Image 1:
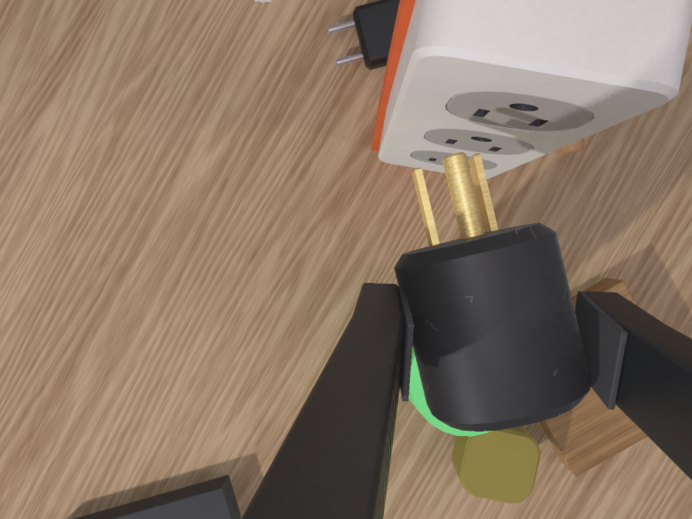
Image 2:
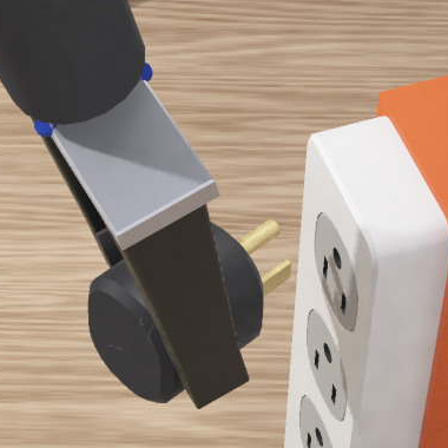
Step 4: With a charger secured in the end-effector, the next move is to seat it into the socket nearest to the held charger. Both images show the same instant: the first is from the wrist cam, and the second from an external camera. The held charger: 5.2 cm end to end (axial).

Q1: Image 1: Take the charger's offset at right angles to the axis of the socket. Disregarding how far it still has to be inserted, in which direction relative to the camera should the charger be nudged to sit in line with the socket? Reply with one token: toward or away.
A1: away

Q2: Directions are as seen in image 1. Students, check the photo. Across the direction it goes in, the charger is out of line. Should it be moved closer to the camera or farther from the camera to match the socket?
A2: Farther

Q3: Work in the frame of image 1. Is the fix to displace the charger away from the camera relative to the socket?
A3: Yes

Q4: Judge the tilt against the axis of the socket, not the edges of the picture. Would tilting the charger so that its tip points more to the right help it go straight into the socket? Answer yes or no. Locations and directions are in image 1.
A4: yes

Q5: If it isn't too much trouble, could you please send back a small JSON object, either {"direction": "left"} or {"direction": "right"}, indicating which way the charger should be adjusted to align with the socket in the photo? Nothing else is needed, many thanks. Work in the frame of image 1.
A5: {"direction": "right"}

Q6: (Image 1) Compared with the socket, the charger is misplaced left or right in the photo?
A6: Left

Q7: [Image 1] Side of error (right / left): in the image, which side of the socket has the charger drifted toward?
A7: Left
